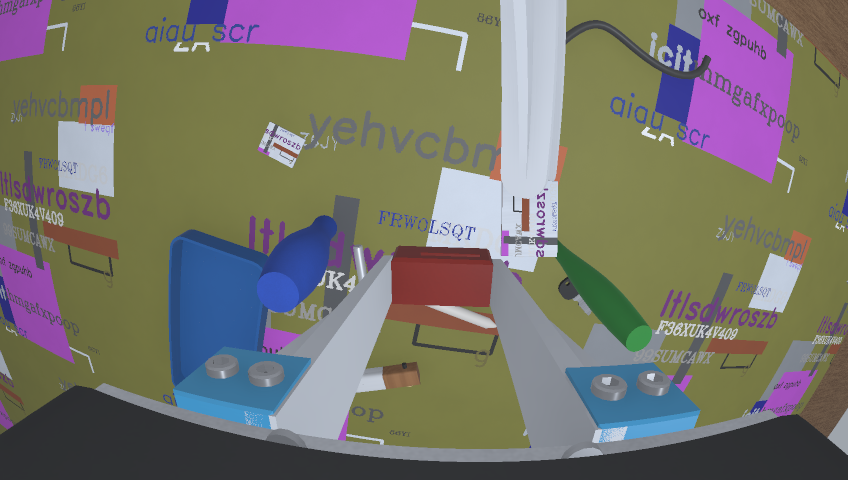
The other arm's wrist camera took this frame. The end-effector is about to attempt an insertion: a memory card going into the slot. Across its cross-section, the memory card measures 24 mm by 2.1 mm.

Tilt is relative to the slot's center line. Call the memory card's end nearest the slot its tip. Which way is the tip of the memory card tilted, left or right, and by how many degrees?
Right, 3 degrees
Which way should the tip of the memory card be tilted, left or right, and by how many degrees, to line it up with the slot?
Left, 3 degrees
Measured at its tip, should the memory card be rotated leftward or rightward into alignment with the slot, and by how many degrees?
Leftward, 3°
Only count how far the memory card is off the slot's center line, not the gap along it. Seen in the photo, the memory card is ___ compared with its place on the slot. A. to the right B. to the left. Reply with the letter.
A
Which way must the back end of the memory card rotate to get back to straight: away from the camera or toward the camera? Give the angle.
Toward the camera, 19°
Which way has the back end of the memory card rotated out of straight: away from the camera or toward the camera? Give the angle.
Away from the camera, 19°
